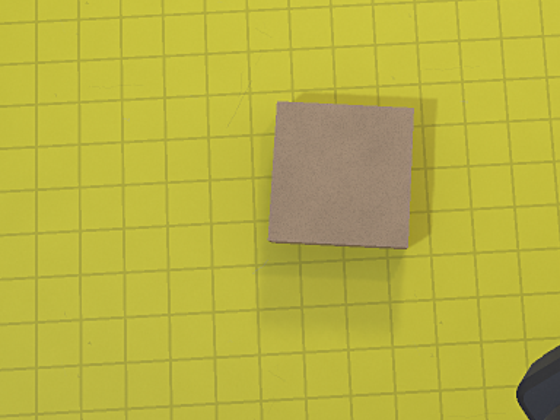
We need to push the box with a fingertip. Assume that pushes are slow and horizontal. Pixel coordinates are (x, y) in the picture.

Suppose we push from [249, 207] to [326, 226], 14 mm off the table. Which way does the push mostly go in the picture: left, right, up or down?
right

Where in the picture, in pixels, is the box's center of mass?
[342, 176]

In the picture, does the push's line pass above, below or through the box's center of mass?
Below it

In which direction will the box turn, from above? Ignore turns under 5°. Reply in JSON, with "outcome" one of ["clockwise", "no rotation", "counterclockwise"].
{"outcome": "counterclockwise"}
